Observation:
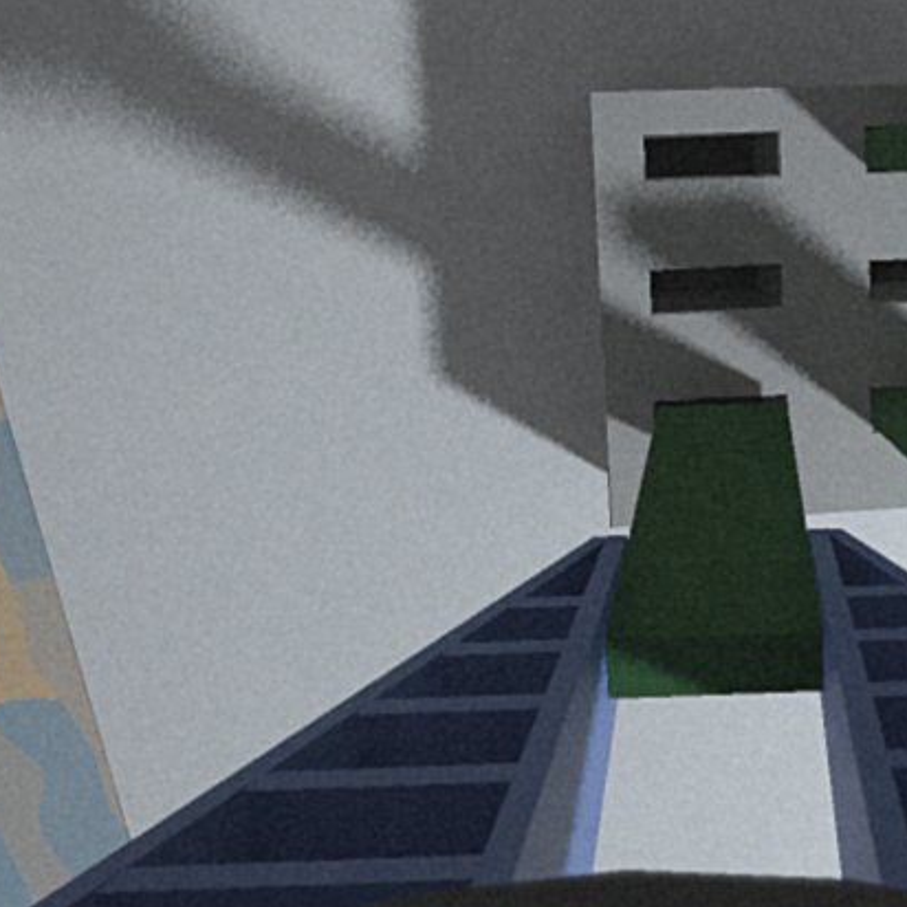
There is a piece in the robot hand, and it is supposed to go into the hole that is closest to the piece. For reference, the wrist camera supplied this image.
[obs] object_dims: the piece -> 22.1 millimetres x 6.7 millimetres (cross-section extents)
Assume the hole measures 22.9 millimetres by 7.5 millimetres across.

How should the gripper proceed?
Tilt the piece's back end 6° right and 5° up in the image, pivoting on its tip. Then push it straight in.
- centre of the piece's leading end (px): (723, 423)
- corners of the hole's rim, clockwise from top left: (654, 401), (786, 394), (787, 436), (656, 444)
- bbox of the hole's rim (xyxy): [654, 394, 787, 444]
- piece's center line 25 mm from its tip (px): (722, 468)
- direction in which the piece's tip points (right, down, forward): [-0.02, -0.20, 0.98]
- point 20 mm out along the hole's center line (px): (733, 443)
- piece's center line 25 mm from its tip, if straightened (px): (739, 455)
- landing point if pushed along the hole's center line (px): (721, 419)
